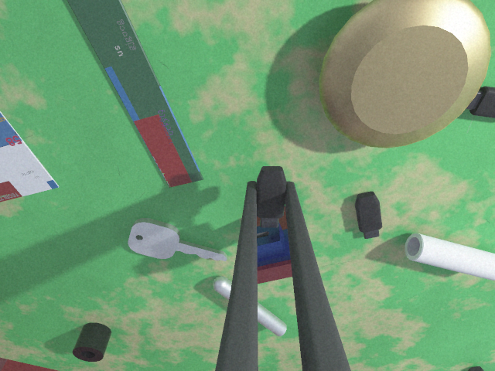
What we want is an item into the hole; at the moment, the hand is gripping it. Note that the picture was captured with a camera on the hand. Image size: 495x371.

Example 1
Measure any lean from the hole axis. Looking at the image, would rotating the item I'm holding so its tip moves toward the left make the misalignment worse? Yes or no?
Yes
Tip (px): (269,226)
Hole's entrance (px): (260,235)
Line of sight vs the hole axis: 47 deg
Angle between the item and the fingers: 90 deg
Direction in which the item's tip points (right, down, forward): [-0.01, 0.81, 0.59]
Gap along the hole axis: 3.1 mm
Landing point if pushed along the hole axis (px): (271,230)
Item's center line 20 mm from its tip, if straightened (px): (254,193)
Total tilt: 20 deg
